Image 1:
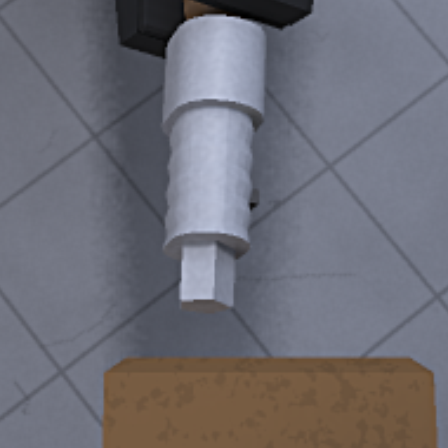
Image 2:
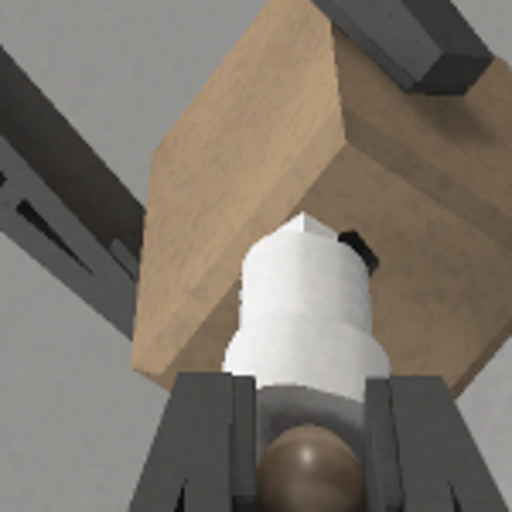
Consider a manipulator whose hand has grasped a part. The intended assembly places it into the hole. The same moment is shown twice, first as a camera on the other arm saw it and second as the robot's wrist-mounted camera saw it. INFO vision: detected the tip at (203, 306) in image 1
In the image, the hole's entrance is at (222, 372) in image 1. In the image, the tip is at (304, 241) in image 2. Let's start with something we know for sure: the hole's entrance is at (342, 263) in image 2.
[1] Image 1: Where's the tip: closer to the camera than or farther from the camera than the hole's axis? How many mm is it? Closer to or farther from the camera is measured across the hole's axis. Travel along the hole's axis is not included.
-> closer, 6 mm

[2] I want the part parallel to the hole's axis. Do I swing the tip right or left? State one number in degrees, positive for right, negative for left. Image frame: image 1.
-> +2.5

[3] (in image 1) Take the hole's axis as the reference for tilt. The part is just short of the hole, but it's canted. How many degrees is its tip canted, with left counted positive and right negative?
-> +2.5°

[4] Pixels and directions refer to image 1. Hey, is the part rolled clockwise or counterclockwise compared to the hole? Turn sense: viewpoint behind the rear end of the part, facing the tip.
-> counterclockwise

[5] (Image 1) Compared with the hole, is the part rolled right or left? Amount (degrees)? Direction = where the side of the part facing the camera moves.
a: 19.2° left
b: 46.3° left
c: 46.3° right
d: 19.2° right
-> d

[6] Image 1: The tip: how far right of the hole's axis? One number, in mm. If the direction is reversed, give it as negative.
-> -2

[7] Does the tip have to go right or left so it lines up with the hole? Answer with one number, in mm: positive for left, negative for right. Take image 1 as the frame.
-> -2
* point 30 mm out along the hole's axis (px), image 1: (221, 110)
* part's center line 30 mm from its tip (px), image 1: (216, 43)
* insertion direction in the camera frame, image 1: [0.00, 0.94, -0.34]
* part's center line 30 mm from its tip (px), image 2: (308, 447)
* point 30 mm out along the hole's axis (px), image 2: (361, 450)
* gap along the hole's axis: 6 mm
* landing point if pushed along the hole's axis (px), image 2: (302, 213)
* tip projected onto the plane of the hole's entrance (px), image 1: (203, 359)
